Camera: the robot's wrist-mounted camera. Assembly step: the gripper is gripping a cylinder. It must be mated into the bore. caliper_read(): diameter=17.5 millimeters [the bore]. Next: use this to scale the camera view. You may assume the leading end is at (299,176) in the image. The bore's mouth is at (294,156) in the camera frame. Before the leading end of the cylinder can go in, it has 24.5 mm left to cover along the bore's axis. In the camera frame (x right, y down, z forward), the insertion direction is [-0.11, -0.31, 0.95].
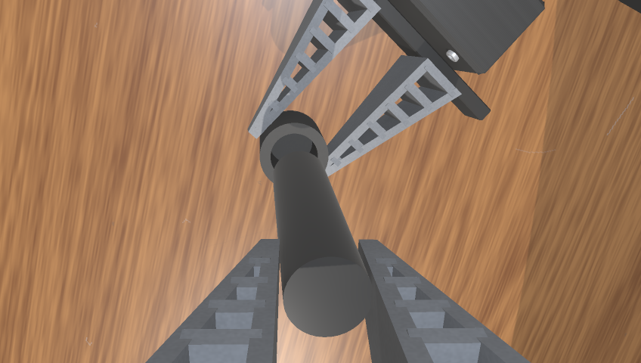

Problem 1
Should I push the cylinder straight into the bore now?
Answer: Yes. It's lined up and straight, so guide it straight in.
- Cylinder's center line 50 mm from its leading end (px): (314,240)
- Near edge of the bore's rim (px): (288,134)
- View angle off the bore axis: 16 deg
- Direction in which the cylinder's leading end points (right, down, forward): [-0.11, -0.31, 0.95]
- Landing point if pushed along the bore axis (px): (294,156)
